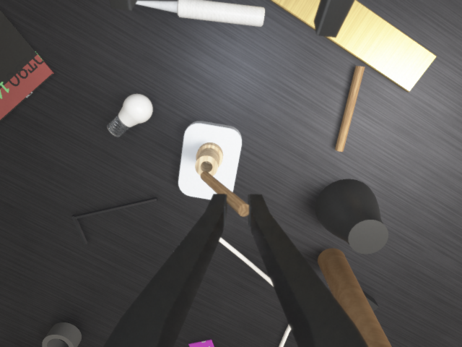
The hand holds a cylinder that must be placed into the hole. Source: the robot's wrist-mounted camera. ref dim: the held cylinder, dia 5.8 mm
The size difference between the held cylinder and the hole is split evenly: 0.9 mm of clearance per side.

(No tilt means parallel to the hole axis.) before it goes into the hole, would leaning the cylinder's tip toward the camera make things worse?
no

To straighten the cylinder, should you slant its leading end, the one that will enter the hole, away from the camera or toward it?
toward

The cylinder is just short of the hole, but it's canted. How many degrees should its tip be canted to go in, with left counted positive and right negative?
-21°

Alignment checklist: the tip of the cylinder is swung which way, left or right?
left

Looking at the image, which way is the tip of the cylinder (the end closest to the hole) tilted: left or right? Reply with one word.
left

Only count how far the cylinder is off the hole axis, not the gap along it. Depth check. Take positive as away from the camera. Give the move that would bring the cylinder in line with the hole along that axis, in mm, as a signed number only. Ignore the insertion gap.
-2.8

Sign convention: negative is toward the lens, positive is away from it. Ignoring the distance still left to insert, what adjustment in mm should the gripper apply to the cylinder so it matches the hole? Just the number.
-2.8
